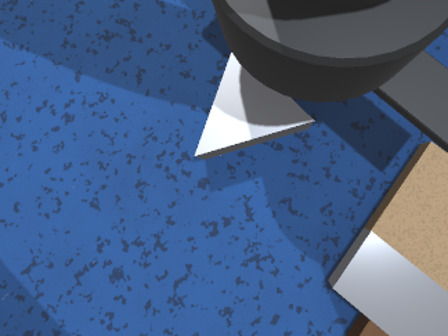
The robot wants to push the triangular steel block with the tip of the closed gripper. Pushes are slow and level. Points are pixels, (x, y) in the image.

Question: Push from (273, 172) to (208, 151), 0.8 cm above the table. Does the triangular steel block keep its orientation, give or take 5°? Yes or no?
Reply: No
